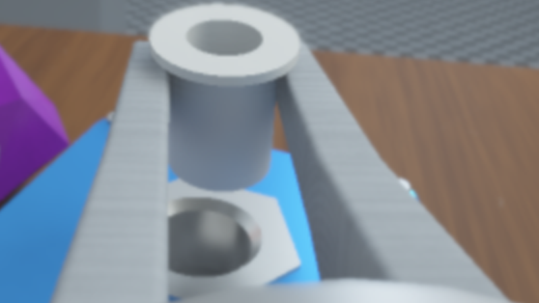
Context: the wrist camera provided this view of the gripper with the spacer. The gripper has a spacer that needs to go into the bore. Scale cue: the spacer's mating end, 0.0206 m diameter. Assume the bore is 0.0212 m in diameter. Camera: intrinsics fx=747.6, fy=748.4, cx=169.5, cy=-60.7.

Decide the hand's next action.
Swing the spacer's back end 4.8 degrees away from the camera, pivoting on its bottom. Move the spacer 3.3 mm left and 1.4 mm towards the camera. Then guide it straight in.
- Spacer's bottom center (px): [218, 157]
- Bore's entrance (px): [200, 233]
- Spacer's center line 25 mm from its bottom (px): [223, 46]
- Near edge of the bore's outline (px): [198, 269]
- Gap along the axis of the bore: 16.8 mm
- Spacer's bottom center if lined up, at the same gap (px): [202, 160]
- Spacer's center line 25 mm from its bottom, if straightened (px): [222, 41]
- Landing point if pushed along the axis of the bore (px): [216, 230]
